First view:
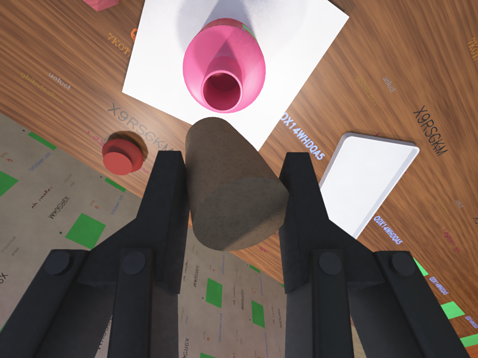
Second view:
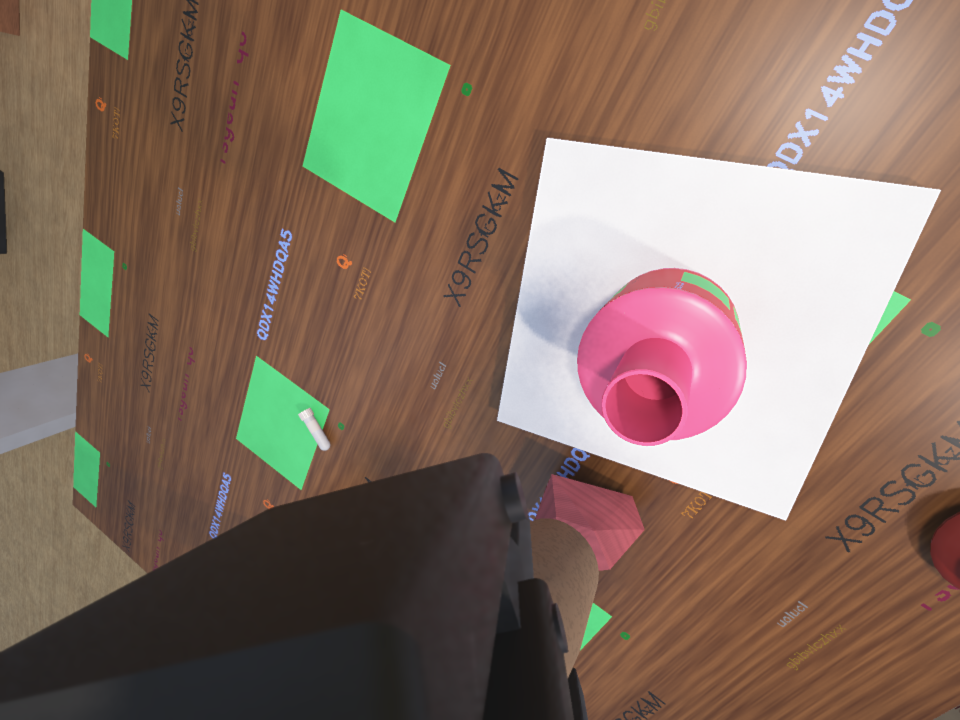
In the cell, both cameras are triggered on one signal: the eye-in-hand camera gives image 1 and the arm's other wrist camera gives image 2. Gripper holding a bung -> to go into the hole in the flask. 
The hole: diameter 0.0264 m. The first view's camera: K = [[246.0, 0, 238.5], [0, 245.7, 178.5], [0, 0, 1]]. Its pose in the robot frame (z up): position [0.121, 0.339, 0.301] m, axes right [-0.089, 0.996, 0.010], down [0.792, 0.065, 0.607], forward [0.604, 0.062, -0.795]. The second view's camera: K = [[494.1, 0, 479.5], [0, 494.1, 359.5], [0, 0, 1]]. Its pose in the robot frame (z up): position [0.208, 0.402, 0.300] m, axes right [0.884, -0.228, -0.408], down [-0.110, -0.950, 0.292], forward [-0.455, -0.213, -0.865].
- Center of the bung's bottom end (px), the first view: (211, 140)
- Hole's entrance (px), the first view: (221, 92)
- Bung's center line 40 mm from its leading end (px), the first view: (240, 210)
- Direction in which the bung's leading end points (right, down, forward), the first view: [-0.29, -0.59, 0.75]
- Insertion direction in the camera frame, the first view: [-0.01, -0.61, 0.79]
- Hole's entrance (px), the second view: (642, 408)
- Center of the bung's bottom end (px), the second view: (552, 565)
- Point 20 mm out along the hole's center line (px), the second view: (635, 432)
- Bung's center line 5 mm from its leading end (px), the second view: (544, 574)
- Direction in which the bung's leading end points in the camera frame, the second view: [0.46, -0.02, 0.89]
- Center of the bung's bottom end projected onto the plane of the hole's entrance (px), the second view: (618, 412)
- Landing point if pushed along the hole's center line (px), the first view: (221, 79)
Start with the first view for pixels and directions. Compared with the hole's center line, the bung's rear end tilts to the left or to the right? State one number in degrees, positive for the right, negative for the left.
16
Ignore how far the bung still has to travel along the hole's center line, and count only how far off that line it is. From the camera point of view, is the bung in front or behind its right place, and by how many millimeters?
In front, 9 mm
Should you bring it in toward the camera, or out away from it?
Out away from it
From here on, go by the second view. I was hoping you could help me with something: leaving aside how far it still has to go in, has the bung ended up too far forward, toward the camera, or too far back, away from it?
back
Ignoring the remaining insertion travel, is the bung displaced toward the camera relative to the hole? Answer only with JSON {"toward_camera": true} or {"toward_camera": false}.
{"toward_camera": false}
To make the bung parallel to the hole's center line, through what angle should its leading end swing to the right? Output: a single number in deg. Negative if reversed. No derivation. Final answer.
-8
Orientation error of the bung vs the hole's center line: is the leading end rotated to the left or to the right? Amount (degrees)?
Right, 8°
